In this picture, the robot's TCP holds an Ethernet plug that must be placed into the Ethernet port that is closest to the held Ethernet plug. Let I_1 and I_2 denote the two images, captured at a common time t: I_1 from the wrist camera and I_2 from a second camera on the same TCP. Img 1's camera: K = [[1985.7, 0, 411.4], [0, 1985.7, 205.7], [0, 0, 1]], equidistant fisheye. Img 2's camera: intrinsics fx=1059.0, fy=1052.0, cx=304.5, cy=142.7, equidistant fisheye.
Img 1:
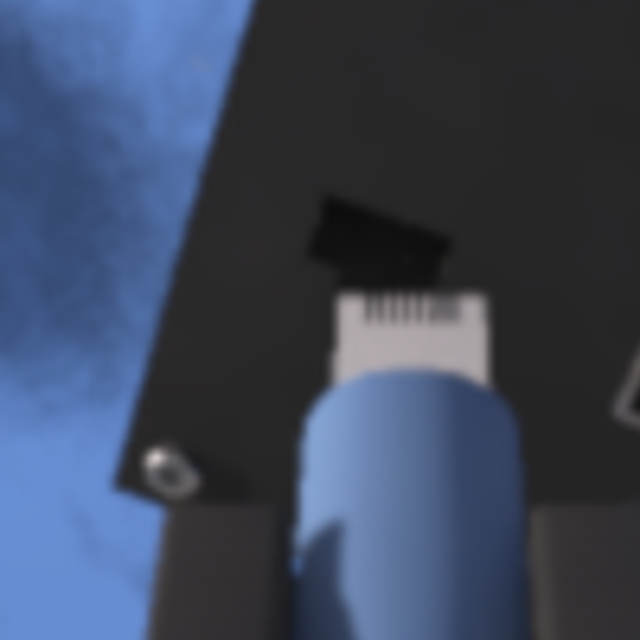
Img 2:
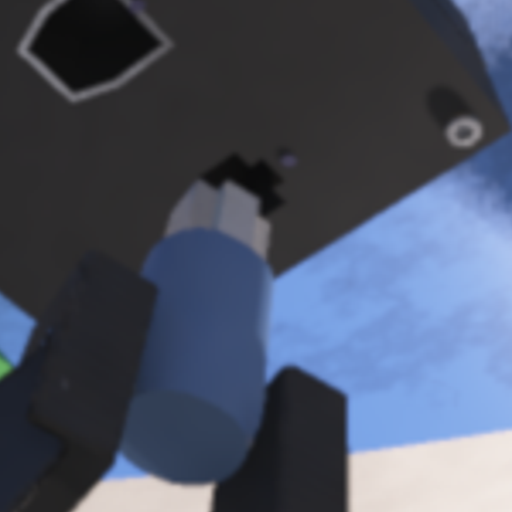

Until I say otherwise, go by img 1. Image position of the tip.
[411, 327]

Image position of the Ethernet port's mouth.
[379, 248]

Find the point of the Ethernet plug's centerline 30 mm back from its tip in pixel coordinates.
[411, 574]

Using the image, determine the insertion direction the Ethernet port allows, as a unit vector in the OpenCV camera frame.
[0.16, -0.48, 0.86]

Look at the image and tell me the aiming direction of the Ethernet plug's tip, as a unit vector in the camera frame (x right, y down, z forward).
[0.00, -0.53, 0.85]

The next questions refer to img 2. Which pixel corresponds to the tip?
[220, 217]

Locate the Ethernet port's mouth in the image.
[242, 190]

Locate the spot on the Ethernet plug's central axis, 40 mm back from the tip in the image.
[184, 412]

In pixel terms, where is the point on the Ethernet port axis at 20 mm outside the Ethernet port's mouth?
[247, 281]

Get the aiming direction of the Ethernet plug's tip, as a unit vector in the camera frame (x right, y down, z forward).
[0.03, -0.45, 0.89]

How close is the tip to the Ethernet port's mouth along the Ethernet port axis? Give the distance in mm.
10.6 mm

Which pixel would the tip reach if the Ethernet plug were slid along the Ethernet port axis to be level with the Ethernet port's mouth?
[219, 172]

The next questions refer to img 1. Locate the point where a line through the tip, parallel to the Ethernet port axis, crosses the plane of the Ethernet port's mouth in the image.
[431, 262]

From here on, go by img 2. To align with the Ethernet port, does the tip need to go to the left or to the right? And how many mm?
Right, 3.2 mm

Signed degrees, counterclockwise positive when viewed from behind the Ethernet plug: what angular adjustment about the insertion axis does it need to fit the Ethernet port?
-17.1

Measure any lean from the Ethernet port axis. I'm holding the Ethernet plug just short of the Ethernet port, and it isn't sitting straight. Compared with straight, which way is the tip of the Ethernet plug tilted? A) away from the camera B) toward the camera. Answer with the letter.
A

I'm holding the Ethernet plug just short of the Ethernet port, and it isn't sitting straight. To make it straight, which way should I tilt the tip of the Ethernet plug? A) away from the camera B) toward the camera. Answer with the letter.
B

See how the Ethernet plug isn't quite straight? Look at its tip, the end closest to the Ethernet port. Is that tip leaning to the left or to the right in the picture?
Right

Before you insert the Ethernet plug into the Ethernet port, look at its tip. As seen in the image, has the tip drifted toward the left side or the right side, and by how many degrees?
The right side, 6.0 degrees

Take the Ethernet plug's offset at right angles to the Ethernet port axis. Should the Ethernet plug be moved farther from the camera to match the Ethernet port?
Yes

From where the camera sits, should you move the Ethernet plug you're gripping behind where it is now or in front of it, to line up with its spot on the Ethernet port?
Behind
